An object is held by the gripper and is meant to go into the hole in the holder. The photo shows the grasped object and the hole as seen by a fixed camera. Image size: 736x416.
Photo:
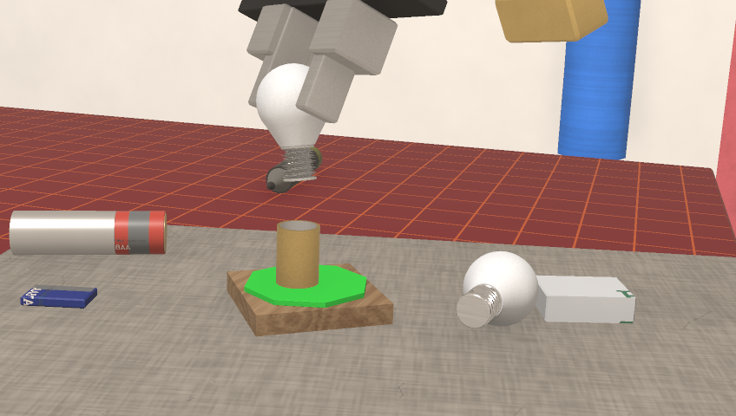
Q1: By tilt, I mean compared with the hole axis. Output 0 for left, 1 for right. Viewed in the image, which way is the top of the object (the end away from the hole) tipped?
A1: 0

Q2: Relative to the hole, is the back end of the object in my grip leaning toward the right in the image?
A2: No

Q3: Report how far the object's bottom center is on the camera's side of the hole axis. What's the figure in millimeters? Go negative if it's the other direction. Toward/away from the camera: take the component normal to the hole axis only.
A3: 0

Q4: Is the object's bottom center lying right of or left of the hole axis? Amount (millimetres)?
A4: 0 mm

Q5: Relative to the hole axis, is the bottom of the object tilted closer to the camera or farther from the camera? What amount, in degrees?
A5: closer, 10 degrees

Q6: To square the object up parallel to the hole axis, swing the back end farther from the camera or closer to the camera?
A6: closer

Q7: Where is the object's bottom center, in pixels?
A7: (300, 180)

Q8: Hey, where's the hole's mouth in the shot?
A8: (298, 225)

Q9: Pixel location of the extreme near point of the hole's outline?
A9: (298, 230)

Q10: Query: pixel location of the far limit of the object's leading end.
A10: (300, 179)

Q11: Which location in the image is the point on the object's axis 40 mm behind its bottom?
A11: (292, 80)

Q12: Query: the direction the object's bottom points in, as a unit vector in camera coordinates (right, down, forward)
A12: [0.07, 0.99, 0.07]

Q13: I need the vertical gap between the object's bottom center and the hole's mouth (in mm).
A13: 19 mm

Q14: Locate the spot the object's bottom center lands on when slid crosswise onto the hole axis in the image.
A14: (299, 180)

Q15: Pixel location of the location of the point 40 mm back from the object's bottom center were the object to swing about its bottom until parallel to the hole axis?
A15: (302, 80)

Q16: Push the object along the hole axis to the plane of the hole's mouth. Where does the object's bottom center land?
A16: (299, 225)
